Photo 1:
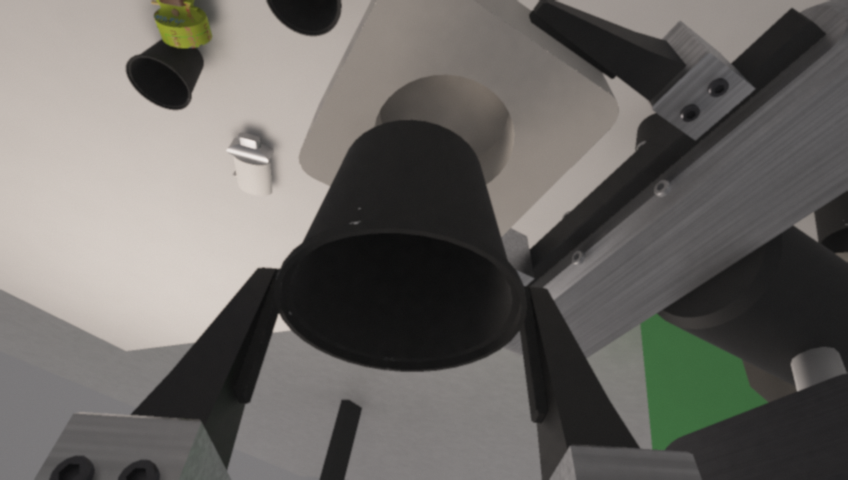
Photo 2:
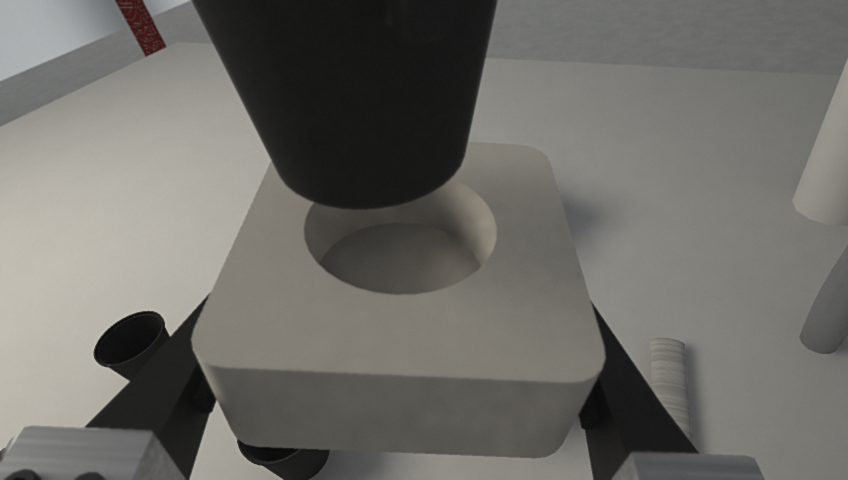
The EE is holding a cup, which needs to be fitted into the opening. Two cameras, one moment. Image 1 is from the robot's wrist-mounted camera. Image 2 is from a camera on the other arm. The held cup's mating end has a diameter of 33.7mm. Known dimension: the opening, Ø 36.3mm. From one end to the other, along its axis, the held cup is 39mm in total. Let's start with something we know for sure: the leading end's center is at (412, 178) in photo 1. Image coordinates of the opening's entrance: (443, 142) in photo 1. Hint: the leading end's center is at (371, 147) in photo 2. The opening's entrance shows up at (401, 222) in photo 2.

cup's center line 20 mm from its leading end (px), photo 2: (357, 35)
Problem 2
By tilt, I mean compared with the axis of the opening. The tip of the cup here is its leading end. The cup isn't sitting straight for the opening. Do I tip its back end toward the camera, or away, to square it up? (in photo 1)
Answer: Toward
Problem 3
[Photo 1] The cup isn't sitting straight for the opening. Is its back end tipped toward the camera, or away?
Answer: Away
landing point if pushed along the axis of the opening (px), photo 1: (415, 149)
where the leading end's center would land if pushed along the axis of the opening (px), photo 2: (373, 204)
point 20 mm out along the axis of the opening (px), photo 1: (442, 189)
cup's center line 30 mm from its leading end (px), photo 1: (403, 277)
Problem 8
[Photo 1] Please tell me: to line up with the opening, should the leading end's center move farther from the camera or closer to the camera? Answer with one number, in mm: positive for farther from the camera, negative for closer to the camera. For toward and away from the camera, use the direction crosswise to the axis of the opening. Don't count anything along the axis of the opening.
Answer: -2.7
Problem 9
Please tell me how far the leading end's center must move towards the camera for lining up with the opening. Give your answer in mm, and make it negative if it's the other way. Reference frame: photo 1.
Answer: +2.7
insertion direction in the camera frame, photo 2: [-0.05, 0.73, 0.68]
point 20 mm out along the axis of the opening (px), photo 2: (403, 128)
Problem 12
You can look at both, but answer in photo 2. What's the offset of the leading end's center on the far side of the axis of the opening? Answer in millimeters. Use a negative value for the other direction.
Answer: +5.5
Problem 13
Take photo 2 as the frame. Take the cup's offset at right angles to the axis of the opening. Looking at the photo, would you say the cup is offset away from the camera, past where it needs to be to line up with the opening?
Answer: Yes
